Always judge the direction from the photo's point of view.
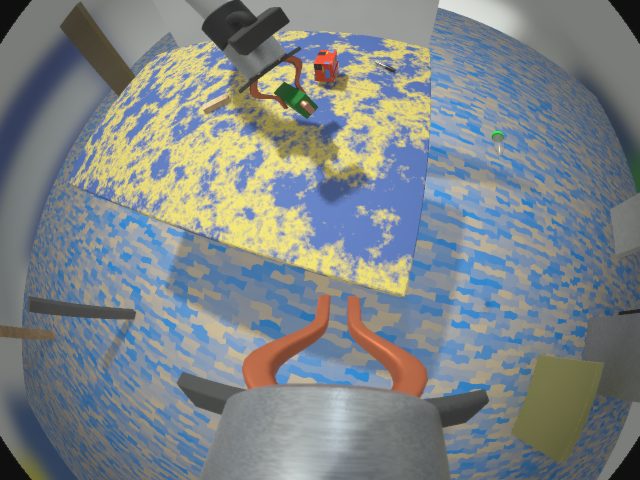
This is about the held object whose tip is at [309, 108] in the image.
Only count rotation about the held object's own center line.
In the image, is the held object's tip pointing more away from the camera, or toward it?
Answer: toward
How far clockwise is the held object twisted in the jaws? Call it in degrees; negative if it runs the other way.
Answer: -12
